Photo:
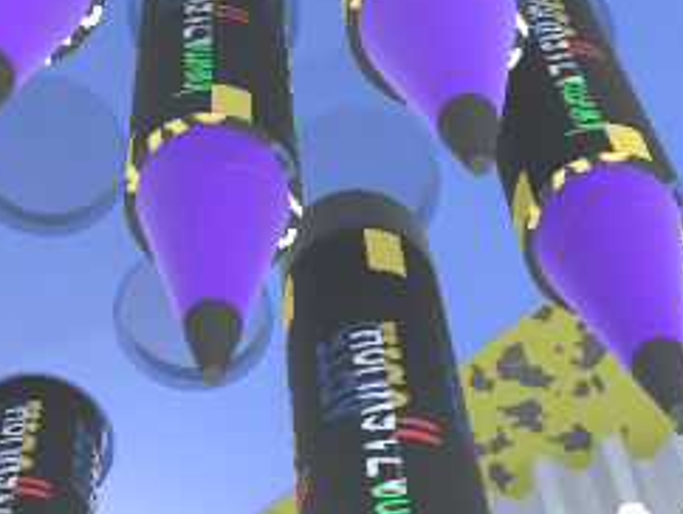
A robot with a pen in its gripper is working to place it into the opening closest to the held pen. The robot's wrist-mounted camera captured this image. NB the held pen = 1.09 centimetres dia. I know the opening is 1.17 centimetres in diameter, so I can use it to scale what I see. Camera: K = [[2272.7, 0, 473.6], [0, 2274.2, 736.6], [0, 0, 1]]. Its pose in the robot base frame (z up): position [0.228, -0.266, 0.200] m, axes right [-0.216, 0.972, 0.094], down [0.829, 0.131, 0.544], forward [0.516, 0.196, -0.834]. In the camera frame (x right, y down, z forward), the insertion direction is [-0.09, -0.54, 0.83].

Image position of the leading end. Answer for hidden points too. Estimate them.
(355, 258)

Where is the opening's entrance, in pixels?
(358, 186)

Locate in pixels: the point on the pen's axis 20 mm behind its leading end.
(372, 371)

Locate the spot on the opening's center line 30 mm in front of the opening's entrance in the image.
(381, 336)

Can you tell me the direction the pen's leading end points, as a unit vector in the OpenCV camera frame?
[-0.10, -0.54, 0.84]

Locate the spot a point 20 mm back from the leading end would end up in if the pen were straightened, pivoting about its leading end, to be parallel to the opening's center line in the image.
(370, 373)

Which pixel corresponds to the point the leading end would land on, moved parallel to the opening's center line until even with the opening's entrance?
(342, 165)

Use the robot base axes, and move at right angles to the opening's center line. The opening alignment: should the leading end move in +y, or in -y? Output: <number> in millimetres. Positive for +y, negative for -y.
1.6

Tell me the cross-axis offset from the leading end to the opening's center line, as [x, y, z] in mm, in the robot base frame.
[1.4, 1.6, 0.0]

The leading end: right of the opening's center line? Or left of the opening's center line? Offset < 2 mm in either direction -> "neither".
neither

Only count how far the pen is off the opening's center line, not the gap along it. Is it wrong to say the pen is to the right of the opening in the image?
Yes

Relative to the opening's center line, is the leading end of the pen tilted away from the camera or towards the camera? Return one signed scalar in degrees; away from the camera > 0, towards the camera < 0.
0

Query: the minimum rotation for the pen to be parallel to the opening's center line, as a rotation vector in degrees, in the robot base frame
[0, 0, 0]

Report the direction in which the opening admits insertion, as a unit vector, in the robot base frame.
[0.00, 0.00, -1.00]
